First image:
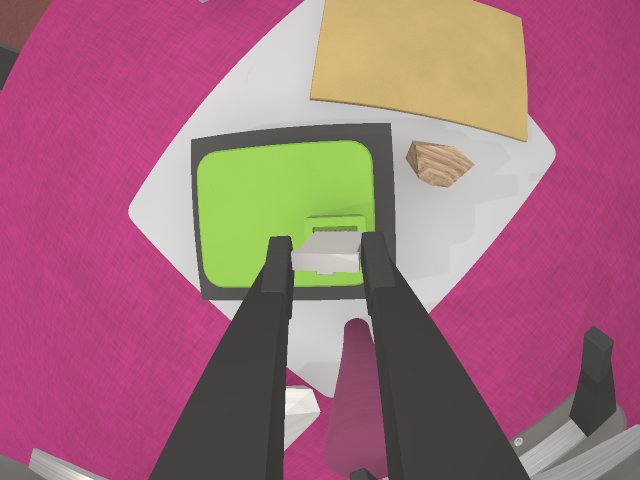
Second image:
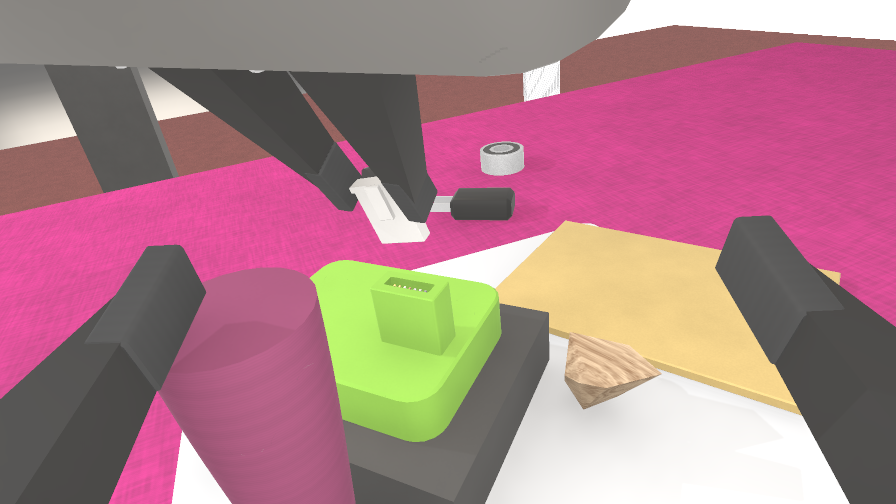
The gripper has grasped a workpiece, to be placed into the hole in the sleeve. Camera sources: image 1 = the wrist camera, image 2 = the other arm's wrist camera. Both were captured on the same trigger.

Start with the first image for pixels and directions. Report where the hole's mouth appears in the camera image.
(335, 232)
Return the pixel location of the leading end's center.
(339, 237)
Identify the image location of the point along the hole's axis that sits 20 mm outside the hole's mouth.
(334, 238)
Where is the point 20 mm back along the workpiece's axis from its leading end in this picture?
(325, 260)
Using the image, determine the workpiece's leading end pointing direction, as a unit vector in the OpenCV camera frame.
[0.24, -0.31, 0.92]
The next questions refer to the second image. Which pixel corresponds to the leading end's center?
(405, 238)
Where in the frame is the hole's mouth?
(409, 284)
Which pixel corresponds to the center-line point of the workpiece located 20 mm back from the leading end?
(379, 186)
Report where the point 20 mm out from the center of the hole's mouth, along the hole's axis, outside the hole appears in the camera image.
(400, 231)
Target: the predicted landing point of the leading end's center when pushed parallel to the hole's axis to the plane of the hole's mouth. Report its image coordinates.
(413, 285)
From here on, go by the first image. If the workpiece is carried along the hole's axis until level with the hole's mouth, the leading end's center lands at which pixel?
(339, 232)
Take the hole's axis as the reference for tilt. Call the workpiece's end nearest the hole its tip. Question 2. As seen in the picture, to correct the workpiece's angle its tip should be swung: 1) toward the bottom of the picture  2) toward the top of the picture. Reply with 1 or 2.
1
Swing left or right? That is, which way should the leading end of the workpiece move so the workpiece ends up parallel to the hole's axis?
left
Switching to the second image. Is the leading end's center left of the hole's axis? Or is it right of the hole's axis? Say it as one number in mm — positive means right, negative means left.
1
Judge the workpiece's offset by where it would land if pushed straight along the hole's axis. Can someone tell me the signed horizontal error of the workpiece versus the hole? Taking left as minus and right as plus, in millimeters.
+1 mm
